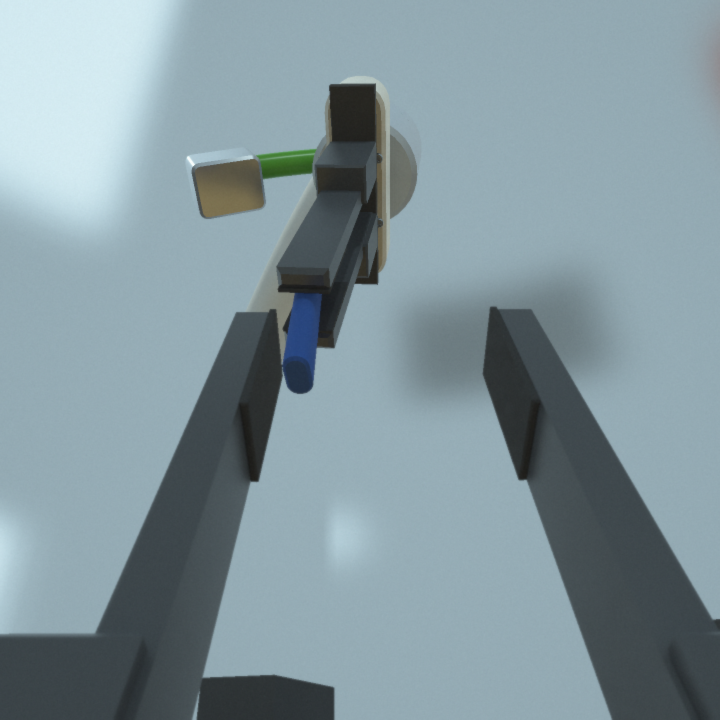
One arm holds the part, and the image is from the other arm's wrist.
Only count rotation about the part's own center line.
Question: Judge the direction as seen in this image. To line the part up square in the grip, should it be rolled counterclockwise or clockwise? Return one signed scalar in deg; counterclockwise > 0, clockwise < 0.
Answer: -5

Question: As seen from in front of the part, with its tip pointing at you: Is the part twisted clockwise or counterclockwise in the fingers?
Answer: Counterclockwise
